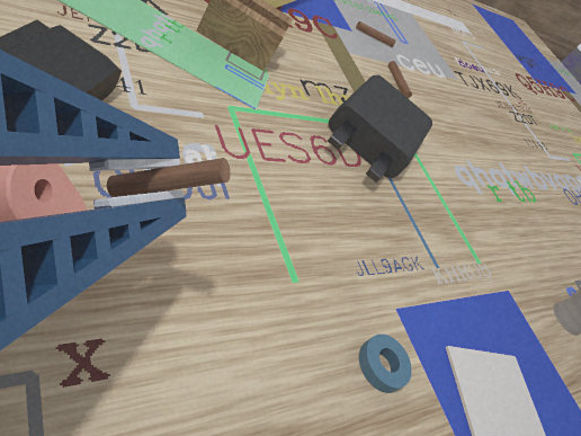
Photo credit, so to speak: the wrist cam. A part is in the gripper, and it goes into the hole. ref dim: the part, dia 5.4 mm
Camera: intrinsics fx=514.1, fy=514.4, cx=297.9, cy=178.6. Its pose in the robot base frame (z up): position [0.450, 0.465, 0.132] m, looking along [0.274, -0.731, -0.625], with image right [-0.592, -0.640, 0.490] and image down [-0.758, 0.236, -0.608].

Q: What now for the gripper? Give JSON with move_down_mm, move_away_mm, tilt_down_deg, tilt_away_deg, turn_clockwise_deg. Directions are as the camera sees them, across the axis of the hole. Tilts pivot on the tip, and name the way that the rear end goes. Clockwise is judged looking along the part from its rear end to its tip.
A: {"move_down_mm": -1.2, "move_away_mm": -1.2, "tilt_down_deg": 1, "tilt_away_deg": 0, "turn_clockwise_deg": 0}
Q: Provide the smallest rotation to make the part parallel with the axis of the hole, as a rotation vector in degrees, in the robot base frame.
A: [0, -1, -1]
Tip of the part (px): (114, 186)
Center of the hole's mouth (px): (43, 190)
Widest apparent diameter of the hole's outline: 24 px
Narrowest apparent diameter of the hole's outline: 18 px
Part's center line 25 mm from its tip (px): (211, 172)
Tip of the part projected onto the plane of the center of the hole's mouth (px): (48, 194)
